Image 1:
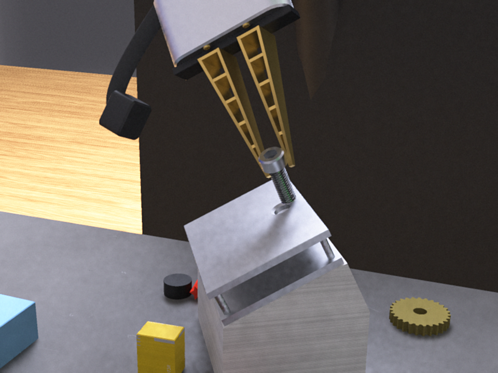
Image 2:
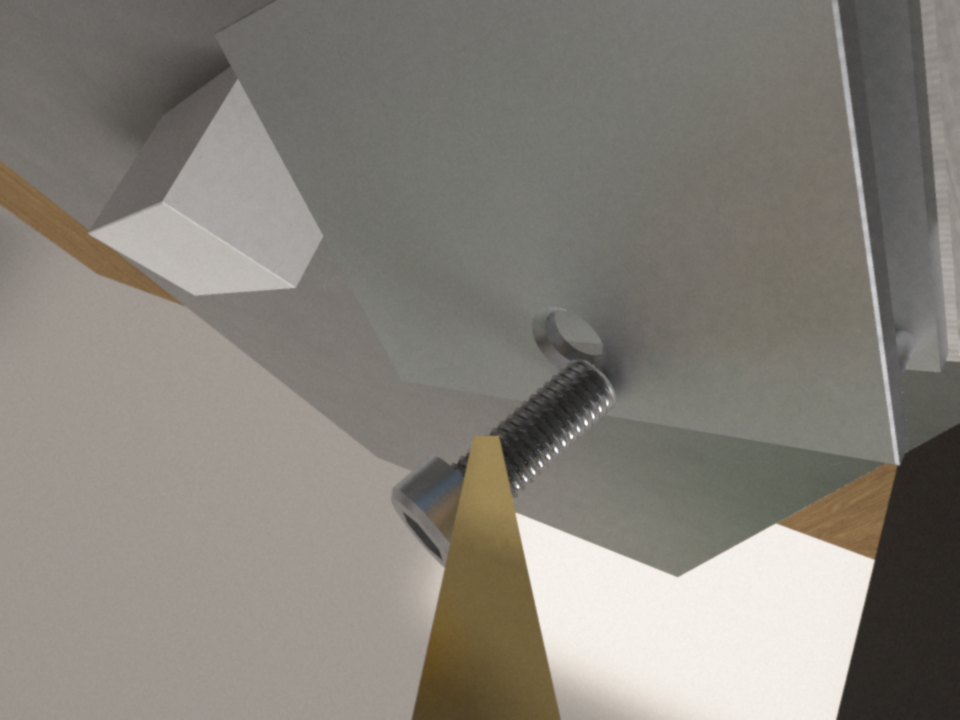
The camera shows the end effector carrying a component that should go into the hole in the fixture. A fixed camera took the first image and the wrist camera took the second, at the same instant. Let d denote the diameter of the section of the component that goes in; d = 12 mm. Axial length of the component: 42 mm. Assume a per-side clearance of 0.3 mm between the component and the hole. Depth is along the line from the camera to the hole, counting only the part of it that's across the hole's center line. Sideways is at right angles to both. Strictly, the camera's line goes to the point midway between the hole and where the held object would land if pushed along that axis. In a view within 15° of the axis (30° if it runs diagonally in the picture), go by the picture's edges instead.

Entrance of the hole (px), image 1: (281, 207)
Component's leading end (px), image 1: (288, 199)
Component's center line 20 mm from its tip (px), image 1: (280, 178)
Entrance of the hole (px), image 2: (567, 343)
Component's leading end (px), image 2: (593, 382)
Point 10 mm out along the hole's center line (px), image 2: (537, 376)
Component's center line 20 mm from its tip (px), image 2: (517, 451)
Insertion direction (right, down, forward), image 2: [0.60, -0.59, 0.53]
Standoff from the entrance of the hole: 1.3 mm
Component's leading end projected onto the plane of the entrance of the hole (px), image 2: (596, 378)
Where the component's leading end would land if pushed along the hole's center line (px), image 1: (289, 200)
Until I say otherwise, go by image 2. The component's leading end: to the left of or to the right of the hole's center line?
Right
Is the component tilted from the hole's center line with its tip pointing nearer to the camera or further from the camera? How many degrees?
Nearer, 11°
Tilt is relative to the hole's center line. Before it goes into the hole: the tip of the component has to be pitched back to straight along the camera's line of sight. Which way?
Away from the lens
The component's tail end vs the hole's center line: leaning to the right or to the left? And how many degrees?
Left, 6°
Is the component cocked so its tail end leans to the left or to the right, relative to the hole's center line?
Left
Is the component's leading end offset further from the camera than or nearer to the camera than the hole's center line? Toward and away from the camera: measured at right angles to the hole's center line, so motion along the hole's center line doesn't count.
Further
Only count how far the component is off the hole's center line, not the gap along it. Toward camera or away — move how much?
2.1 mm toward the camera.
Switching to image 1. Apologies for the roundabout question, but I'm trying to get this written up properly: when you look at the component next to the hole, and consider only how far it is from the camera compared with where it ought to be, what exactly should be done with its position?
Move it closer to the camera
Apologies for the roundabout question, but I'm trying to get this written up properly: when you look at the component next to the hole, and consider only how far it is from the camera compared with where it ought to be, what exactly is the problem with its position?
It's too far from the camera
